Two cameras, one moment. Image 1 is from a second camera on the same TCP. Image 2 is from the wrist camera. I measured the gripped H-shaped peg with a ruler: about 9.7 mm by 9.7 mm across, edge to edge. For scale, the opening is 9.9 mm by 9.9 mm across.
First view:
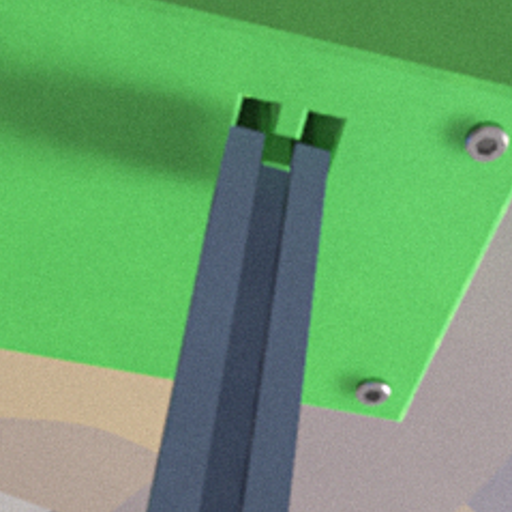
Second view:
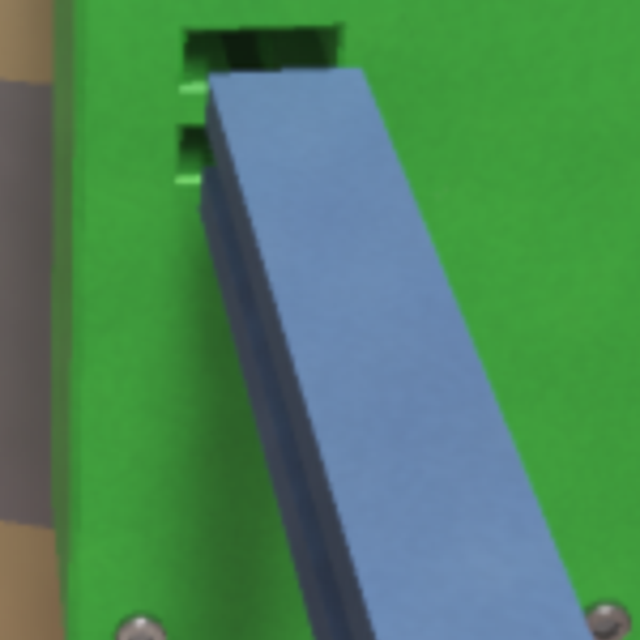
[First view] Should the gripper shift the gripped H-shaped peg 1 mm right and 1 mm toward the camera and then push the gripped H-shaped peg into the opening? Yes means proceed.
No. Swing the gripped H-shaped peg's tail end 5.0° right, pivoting on its tip. Then make that move, and slide it straight in.
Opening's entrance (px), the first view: (280, 152)
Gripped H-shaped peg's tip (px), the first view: (268, 179)
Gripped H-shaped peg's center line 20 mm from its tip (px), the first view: (244, 324)
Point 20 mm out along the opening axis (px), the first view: (278, 288)
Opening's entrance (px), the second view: (258, 106)
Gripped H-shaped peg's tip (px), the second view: (278, 141)
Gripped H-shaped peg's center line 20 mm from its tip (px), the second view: (335, 314)
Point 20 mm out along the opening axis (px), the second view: (300, 248)
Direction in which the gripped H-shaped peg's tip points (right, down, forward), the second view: [-0.07, -0.69, 0.72]
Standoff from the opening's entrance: 3 mm
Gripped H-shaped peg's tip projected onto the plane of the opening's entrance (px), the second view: (271, 118)
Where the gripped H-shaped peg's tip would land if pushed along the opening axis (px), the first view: (269, 157)
